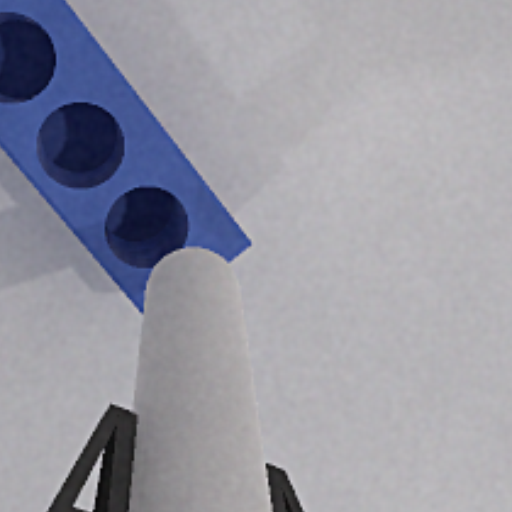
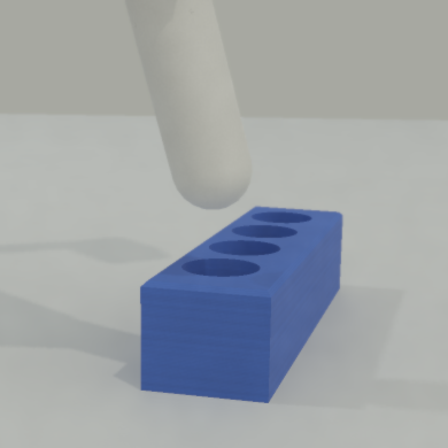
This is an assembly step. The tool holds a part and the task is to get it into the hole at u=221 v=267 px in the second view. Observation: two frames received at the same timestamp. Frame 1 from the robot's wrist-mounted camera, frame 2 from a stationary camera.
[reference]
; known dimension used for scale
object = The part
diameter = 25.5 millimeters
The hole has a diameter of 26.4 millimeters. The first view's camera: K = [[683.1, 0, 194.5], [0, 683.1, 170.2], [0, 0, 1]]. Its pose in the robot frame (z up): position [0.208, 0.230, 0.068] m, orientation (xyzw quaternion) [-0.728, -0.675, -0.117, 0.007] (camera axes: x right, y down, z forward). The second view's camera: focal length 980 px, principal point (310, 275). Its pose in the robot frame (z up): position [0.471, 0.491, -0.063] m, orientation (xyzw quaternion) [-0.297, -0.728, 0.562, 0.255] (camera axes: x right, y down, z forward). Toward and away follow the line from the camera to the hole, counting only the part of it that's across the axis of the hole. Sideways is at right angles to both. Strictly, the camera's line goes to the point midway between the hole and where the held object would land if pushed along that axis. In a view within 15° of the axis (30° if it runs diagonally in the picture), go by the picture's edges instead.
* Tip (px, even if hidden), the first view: (192, 272)
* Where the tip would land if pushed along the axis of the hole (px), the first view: (180, 251)

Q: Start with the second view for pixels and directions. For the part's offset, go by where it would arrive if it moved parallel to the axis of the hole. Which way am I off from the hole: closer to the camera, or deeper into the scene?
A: Closer to the camera.
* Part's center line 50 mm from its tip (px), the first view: (194, 384)
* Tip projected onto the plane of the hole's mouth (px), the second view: (220, 276)
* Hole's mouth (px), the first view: (147, 227)
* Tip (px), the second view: (221, 207)
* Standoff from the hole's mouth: 23 mm
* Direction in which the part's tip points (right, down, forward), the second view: [0.23, 0.94, 0.25]
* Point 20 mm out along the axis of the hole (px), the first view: (155, 243)

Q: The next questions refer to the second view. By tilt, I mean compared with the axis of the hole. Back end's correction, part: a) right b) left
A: a

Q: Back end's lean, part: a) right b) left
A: b
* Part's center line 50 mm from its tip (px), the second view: (181, 50)

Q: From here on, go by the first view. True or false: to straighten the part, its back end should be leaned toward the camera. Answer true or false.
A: true

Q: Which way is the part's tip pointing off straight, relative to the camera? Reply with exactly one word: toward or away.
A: toward
